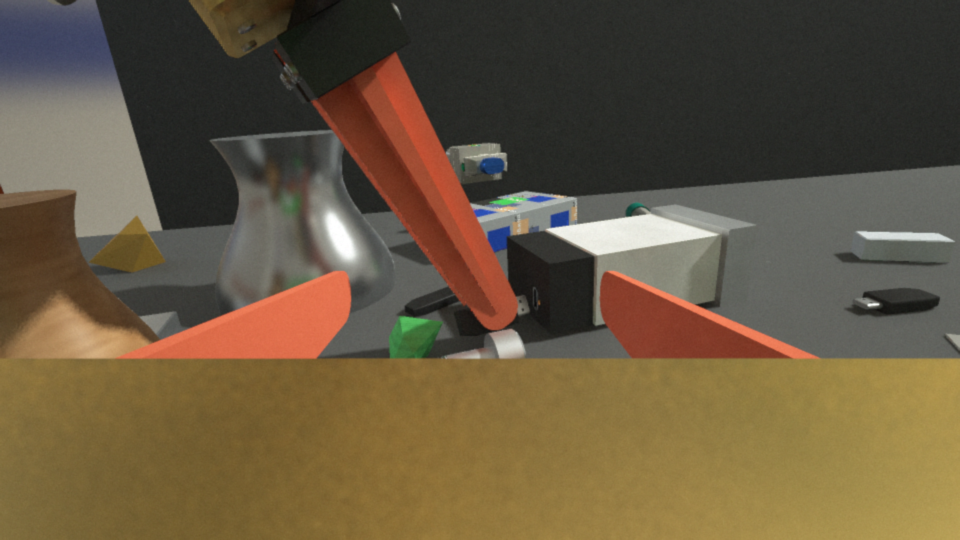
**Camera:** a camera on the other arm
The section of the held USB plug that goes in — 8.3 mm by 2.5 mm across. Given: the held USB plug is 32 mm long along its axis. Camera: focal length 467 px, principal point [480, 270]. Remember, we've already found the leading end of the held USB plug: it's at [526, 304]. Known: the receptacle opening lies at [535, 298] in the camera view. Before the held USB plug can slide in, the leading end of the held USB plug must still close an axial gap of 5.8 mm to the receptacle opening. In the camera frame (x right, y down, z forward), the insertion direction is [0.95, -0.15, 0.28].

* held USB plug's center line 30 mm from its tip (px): [464, 322]
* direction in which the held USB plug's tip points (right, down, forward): [0.88, -0.21, 0.43]
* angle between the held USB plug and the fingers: 64.2°
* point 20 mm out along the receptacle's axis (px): [492, 306]
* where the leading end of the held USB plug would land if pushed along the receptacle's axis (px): [539, 301]

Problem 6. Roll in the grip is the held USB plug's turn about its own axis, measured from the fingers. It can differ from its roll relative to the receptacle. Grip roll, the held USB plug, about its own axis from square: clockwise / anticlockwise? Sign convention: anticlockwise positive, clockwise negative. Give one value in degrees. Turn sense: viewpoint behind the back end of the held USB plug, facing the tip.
26.1

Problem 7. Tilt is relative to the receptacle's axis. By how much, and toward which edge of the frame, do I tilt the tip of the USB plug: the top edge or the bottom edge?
4.7° toward the bottom edge

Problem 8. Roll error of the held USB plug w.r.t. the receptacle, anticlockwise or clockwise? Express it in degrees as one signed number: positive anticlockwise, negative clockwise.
26.5

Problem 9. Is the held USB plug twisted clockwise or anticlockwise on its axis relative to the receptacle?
anticlockwise

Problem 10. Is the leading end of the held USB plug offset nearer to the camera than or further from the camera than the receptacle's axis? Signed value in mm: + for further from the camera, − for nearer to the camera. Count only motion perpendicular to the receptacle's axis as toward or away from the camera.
-3.5

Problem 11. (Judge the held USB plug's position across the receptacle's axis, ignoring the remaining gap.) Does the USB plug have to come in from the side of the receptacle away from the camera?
No

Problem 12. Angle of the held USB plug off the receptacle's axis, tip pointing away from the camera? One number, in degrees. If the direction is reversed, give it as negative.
8.8

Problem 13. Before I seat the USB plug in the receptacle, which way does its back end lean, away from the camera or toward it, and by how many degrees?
Toward the camera, by 8.8 degrees.
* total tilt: 10.0°
